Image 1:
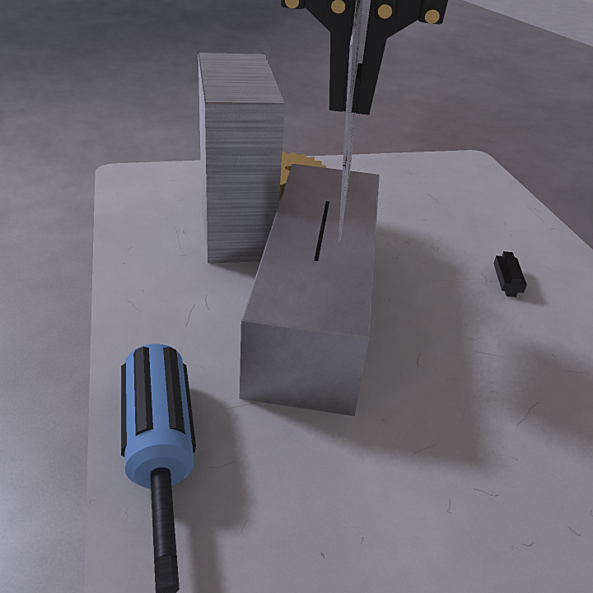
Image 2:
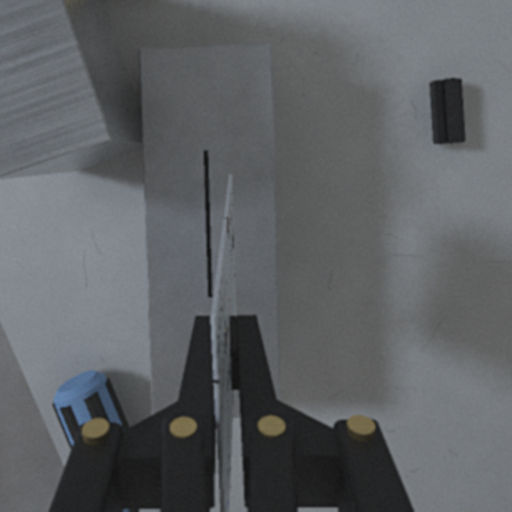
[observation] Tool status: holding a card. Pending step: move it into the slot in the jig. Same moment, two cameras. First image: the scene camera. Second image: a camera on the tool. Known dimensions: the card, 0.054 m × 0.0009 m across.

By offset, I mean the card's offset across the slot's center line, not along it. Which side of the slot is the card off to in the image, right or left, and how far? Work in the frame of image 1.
Right, 8.7 mm
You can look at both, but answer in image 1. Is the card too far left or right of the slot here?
right
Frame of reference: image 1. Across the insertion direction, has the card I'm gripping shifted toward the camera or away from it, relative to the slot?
It has shifted toward the camera.
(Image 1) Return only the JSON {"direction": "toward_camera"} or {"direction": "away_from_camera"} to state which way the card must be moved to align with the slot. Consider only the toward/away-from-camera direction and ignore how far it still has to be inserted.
{"direction": "away_from_camera"}
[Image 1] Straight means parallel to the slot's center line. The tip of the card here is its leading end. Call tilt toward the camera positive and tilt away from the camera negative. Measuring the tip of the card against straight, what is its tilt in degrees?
-14°
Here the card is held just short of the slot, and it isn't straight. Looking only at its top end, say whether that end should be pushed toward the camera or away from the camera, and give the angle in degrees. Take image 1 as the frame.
Away from the camera, 14°
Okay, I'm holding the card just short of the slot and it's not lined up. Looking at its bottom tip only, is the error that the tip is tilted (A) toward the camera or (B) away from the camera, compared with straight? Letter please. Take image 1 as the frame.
B
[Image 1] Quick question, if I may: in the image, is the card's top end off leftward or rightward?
It is off 3° leftward.
